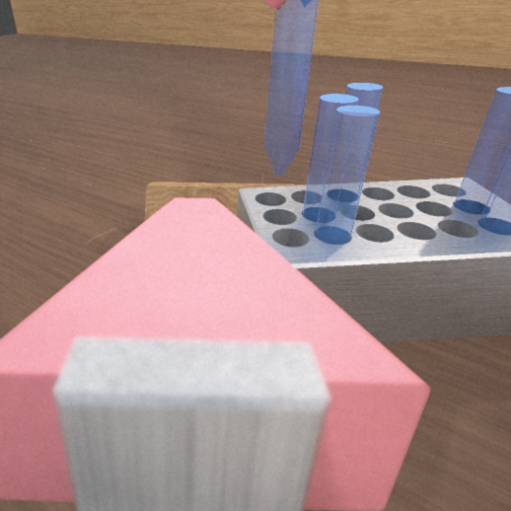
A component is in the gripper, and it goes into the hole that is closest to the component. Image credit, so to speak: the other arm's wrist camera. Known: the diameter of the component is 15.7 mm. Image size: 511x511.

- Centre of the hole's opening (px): (279, 216)
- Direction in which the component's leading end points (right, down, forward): [0.02, 0.83, 0.55]
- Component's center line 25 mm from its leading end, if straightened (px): (284, 122)
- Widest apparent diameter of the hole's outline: 34 px
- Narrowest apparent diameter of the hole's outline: 16 px
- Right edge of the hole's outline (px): (296, 218)
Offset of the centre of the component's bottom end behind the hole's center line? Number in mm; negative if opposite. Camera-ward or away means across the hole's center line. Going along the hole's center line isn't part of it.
2.0
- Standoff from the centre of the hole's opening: 21.4 mm
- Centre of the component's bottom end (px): (278, 174)
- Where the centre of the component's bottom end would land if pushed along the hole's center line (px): (274, 214)
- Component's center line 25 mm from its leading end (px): (284, 122)
